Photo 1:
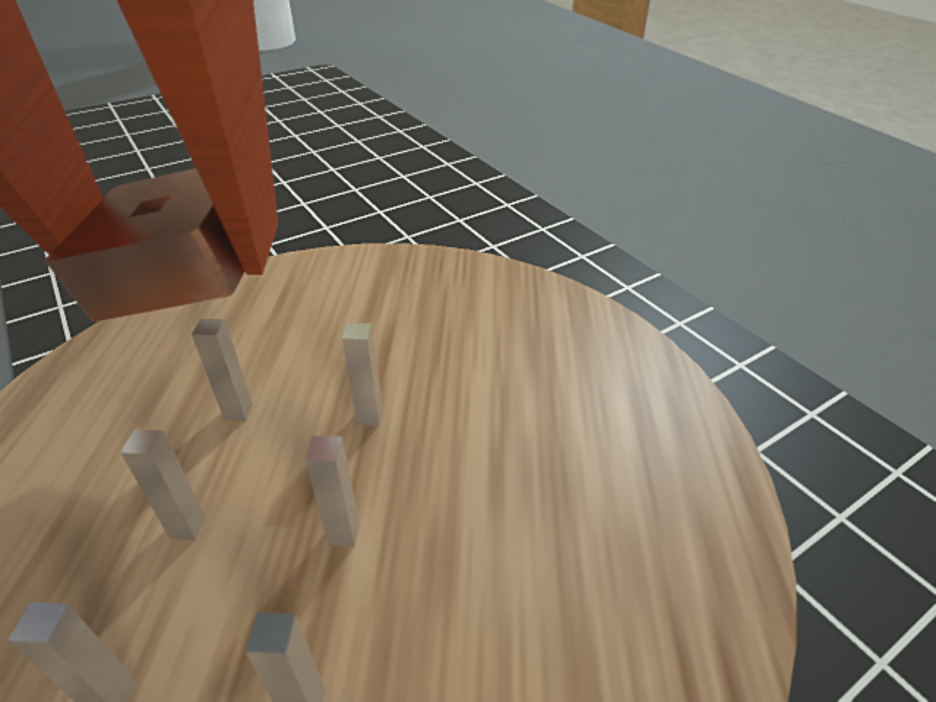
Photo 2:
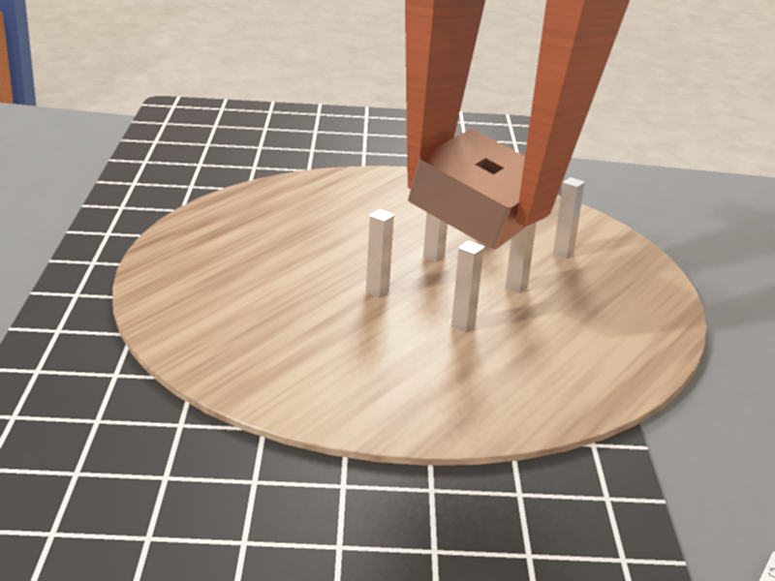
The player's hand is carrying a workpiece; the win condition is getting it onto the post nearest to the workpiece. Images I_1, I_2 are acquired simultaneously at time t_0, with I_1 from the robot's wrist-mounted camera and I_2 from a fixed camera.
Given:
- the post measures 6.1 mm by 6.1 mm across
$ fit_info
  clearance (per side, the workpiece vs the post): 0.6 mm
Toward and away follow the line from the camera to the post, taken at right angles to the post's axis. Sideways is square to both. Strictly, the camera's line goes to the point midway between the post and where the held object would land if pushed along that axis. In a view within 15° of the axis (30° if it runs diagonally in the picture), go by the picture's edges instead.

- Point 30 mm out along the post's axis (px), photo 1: [169, 217]
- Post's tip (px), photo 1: [208, 326]

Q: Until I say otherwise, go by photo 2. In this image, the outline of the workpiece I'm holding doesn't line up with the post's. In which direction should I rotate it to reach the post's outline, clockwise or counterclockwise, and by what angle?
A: Clockwise, 2.6°.

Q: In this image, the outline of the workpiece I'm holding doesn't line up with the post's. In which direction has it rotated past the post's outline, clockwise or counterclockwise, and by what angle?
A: Counterclockwise, 2.6°.

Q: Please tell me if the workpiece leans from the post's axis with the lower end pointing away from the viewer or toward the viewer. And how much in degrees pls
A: Away, 5.9°

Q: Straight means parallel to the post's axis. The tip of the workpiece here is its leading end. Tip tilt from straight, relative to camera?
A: 5.9° away from the camera.
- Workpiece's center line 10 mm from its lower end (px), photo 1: [164, 229]
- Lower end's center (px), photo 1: [187, 266]
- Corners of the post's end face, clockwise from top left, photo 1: [200, 318], [224, 319], [216, 334], [191, 334]

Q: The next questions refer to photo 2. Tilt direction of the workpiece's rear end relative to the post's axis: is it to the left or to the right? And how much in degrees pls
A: Right, 11.0°

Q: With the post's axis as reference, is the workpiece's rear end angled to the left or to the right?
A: Right
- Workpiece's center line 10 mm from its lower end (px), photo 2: [484, 181]
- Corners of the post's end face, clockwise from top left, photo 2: [458, 247], [468, 241], [484, 246], [474, 253]

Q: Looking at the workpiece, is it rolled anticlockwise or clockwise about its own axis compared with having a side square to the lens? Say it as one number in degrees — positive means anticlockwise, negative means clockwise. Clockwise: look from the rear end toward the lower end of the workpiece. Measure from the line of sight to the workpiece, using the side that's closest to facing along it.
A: -21.1
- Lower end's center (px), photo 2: [475, 207]
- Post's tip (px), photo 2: [471, 247]
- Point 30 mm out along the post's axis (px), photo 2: [480, 163]

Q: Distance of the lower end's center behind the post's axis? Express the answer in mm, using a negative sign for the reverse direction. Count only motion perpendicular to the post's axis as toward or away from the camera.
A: -3

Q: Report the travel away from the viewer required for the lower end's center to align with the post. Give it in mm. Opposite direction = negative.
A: +3
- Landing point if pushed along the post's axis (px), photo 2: [471, 251]
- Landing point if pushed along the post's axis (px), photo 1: [206, 319]
